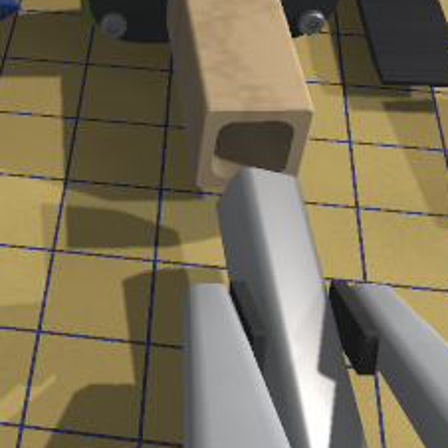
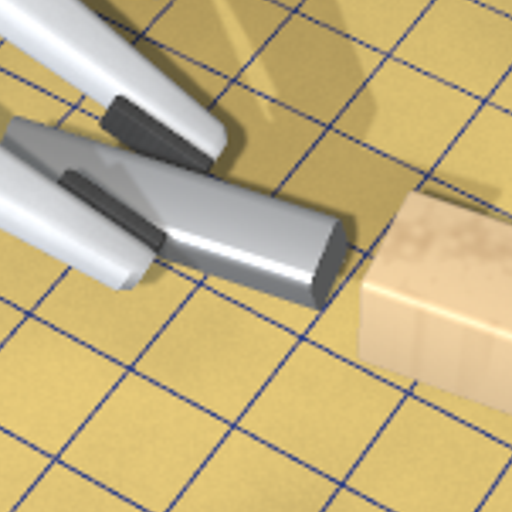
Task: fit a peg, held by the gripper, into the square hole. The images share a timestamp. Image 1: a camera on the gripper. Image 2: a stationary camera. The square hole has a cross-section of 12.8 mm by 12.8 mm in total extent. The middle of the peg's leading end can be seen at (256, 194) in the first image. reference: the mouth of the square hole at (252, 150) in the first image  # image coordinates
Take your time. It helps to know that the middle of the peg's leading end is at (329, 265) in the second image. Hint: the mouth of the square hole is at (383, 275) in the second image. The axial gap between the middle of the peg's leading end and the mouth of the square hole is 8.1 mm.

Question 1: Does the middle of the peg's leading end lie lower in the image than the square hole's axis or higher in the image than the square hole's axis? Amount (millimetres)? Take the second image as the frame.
1.2 mm lower
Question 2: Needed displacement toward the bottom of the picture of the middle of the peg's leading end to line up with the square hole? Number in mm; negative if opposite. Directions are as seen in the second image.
-1.2
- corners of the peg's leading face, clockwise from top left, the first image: (240, 164), (303, 178), (271, 222), (211, 209)
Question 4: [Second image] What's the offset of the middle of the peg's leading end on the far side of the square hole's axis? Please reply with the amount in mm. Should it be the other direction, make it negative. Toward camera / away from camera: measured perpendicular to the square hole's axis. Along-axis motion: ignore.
2.1
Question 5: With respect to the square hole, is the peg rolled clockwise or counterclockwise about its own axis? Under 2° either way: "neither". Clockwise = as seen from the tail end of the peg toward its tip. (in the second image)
clockwise
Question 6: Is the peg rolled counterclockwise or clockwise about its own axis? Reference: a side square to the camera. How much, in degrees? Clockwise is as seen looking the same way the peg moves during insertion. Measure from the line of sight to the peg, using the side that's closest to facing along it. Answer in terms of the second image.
18° counterclockwise
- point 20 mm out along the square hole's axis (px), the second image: (250, 228)
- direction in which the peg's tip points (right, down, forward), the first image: [-0.01, -0.75, 0.66]
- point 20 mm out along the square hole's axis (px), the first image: (273, 238)
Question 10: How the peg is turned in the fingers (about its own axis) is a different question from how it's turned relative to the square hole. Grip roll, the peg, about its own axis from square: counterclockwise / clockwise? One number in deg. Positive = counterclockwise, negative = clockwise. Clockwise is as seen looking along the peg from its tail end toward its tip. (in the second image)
-18
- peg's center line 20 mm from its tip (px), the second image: (199, 223)
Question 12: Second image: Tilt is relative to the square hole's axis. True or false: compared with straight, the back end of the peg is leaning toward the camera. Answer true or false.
false
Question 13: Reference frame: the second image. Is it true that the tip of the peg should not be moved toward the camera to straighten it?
Yes
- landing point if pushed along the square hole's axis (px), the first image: (249, 160)
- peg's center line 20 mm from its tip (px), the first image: (278, 291)
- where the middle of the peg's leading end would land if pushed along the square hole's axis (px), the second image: (383, 284)
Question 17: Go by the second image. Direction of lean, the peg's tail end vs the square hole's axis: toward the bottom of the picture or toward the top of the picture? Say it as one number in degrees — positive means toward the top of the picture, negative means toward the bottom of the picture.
-1
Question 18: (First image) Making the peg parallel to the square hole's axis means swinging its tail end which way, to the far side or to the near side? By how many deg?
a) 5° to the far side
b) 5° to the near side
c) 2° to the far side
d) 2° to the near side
d
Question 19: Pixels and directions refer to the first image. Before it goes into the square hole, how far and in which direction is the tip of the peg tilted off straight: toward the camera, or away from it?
2° toward the camera
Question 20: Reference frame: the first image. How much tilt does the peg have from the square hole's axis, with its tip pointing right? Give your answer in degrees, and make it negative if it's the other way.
1
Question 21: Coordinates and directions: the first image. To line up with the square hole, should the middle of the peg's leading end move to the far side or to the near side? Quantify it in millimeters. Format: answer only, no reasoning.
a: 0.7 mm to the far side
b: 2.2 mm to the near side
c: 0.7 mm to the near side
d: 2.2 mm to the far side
b
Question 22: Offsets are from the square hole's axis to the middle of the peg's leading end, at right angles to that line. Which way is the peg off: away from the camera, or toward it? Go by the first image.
away
